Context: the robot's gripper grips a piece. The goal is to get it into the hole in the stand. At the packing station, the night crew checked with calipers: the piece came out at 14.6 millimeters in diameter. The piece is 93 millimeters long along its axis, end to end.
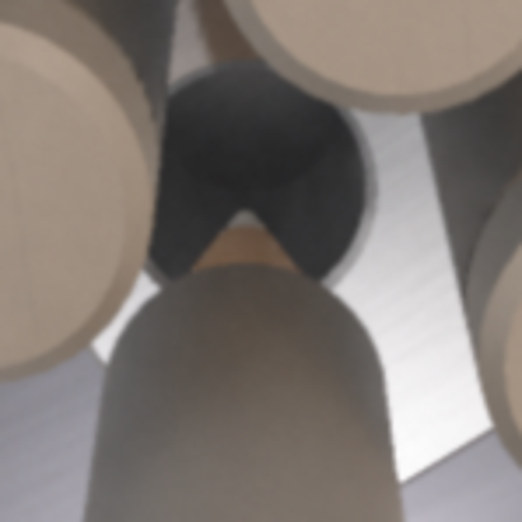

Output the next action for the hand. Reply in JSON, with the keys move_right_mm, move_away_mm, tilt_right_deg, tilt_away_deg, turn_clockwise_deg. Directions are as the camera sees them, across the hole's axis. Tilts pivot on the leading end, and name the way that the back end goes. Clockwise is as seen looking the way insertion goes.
{"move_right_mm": 0.1, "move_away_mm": 0.0, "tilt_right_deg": 0, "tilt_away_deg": 0, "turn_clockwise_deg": 0}
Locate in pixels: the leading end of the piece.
(245, 223)
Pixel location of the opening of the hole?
(246, 193)
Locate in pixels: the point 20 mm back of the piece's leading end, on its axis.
(244, 326)
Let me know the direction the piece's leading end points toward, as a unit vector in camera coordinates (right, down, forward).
[0.01, -0.50, 0.86]
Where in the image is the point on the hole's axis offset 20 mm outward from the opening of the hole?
(245, 289)
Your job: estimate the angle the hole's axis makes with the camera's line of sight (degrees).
15
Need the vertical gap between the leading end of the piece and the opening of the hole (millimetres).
6.5
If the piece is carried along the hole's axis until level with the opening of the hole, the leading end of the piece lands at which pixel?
(245, 194)
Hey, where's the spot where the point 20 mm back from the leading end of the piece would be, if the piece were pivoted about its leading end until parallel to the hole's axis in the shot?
(244, 326)
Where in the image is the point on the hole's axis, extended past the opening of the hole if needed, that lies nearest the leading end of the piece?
(246, 222)
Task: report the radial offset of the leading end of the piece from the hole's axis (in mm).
0.1
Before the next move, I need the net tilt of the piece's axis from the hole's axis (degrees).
0
